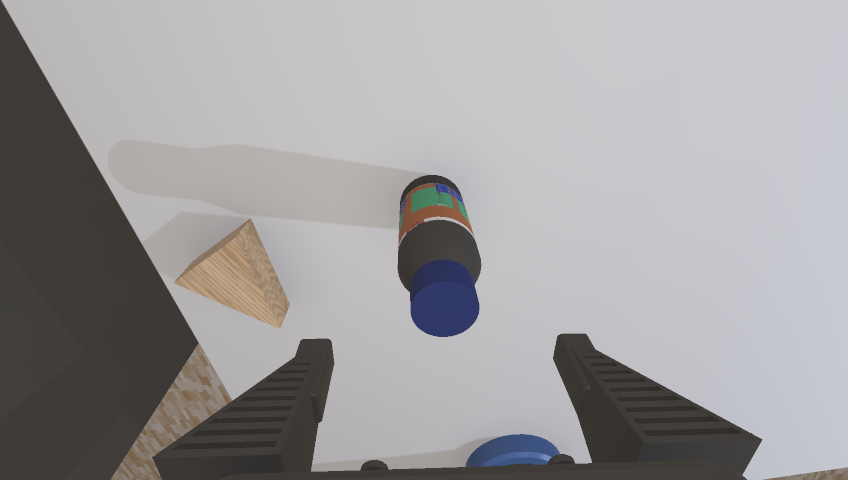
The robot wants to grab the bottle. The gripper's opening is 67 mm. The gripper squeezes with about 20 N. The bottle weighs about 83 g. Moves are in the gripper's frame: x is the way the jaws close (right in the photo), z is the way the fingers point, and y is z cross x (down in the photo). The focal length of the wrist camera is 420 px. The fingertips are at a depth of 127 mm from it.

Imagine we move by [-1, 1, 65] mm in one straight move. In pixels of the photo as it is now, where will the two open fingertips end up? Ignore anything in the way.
[353, 249] and [505, 247]

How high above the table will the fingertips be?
84 mm

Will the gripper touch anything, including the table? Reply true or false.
false

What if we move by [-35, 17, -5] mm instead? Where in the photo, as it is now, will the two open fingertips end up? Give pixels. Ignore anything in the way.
[221, 406] and [440, 401]

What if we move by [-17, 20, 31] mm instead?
[306, 337] and [479, 333]
